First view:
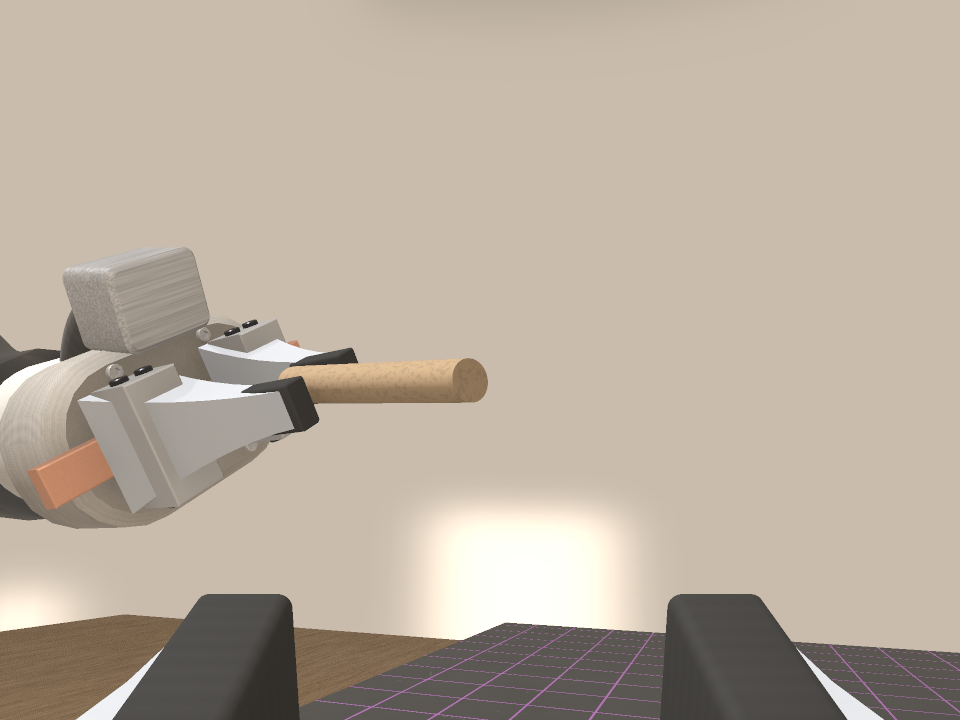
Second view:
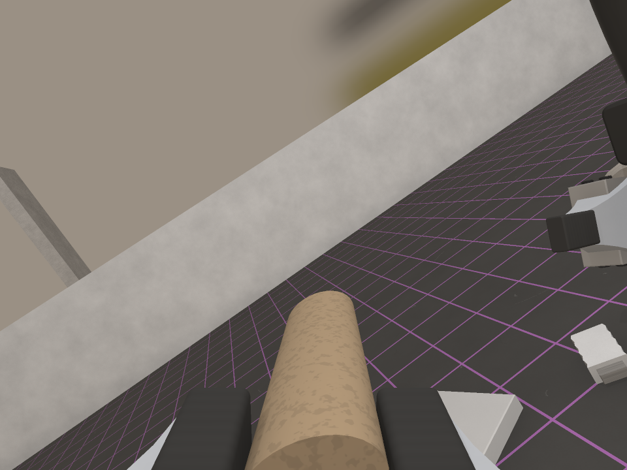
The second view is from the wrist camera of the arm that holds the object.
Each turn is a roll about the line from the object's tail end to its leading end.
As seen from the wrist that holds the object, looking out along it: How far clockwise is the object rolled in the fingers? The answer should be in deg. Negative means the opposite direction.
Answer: -28
